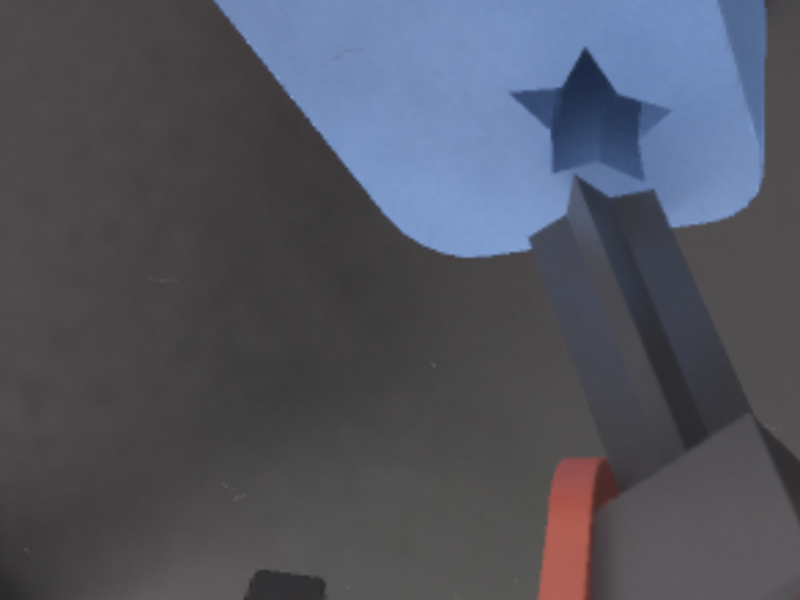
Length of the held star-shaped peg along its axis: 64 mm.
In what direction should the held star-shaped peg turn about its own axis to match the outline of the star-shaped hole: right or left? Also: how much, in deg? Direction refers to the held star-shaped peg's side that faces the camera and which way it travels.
13 degrees right

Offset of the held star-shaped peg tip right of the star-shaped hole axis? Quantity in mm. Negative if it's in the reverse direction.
+1.8

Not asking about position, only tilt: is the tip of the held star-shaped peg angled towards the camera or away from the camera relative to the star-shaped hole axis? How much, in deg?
8 degrees away

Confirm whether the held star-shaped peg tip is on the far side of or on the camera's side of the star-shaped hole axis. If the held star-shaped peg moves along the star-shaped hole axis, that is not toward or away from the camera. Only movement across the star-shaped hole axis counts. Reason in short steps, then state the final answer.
Tip at [598, 229], star-shaped hole at [593, 124]
Gap along the axis ≈ 6.2 mm
Pushed straight in, it lands at [601, 193]
Its miss has a component of 66.3 px away from the camera
Scale that way ≈ 6.37 px/mm
Offset = 66.3 / 6.37 = 10.4 mm
So: Far side

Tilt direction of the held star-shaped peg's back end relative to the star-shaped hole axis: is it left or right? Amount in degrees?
19 degrees right
